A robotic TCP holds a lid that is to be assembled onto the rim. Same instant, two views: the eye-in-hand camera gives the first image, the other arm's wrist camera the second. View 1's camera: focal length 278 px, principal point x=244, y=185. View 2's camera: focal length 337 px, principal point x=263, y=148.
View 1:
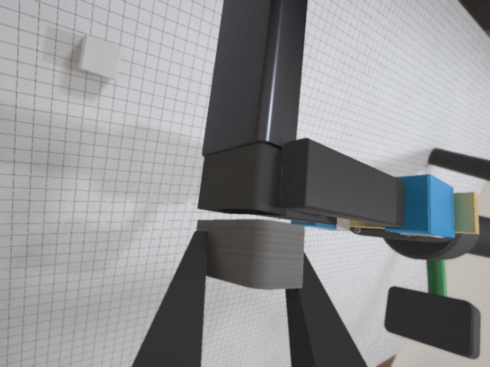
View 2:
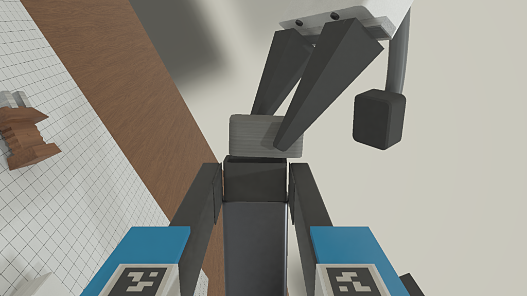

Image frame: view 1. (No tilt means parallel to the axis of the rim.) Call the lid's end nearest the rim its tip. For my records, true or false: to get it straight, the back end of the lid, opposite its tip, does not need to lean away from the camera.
False
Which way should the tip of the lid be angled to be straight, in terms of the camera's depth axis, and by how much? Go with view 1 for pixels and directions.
Toward the camera, 2°
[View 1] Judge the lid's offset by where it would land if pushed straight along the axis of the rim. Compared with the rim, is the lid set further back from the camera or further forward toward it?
Further forward
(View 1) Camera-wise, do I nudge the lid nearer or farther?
farther
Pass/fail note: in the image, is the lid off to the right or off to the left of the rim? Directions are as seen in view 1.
Off to the right
